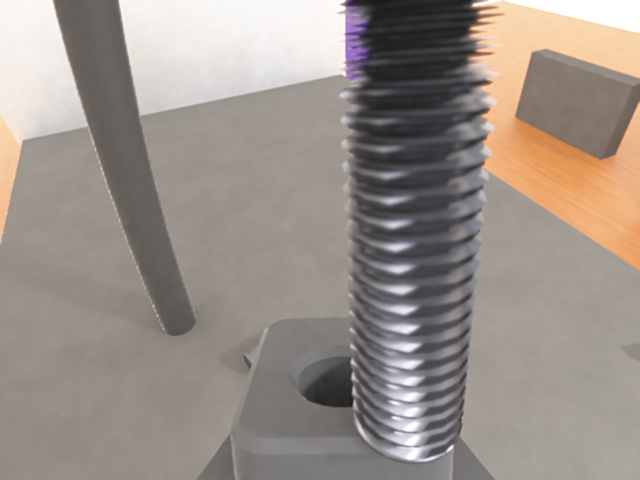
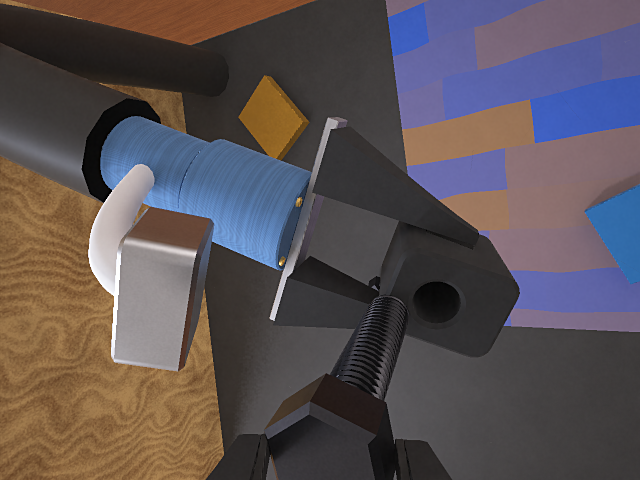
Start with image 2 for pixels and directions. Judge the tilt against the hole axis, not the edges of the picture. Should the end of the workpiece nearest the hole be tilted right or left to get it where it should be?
left
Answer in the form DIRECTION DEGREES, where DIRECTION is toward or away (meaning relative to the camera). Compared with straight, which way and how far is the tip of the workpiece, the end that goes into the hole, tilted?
away 6
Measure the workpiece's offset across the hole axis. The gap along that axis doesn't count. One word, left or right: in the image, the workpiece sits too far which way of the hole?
left
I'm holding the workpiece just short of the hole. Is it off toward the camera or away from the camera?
It's off away from the camera.
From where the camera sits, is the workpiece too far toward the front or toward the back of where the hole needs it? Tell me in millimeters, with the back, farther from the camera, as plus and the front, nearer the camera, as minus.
+2.6 mm
